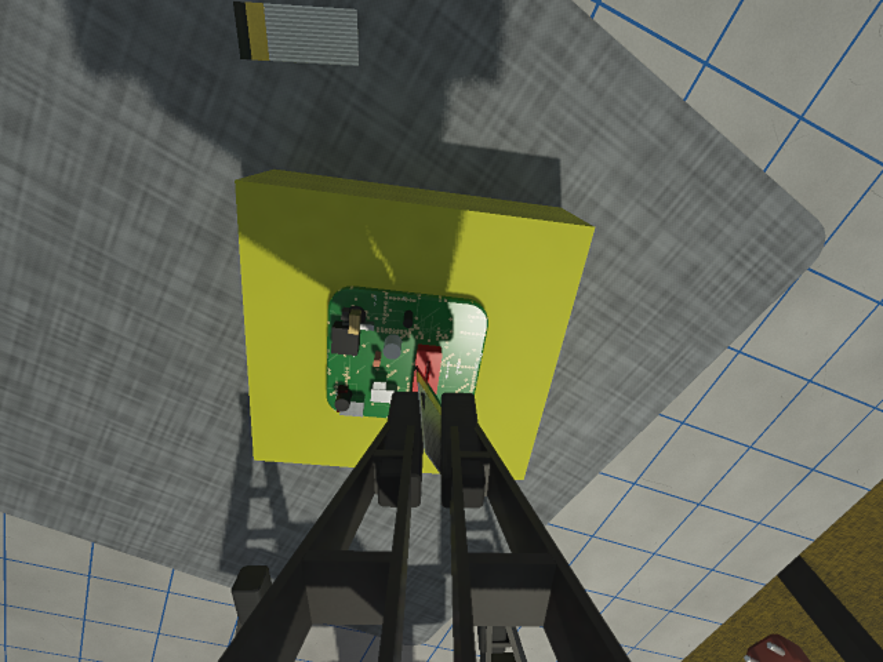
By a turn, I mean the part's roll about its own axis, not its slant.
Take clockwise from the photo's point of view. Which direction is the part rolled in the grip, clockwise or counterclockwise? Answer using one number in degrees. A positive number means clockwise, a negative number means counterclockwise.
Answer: -29
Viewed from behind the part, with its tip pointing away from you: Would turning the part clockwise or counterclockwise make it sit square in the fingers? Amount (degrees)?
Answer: clockwise, 29°
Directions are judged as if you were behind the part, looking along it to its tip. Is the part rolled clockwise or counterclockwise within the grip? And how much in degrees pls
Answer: counterclockwise, 29°
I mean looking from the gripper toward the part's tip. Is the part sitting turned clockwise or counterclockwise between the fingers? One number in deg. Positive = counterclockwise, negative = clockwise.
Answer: +29
